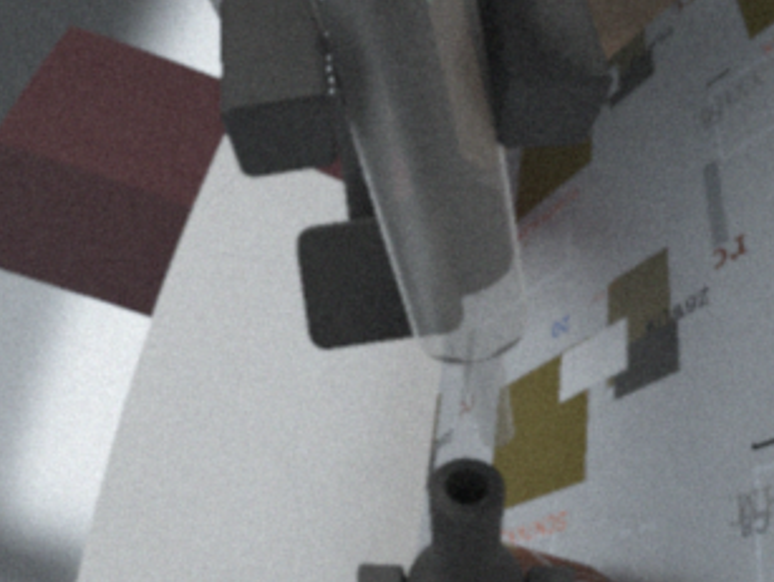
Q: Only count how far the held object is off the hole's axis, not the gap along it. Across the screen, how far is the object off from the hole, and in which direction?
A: 3.6 mm to the right
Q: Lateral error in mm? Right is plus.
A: 3.6 mm
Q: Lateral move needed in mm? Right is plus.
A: -3.6 mm
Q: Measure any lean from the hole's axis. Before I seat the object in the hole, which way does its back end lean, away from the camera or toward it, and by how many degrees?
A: Toward the camera, by 2 degrees.
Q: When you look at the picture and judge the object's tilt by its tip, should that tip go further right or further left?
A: The tip should go further left.
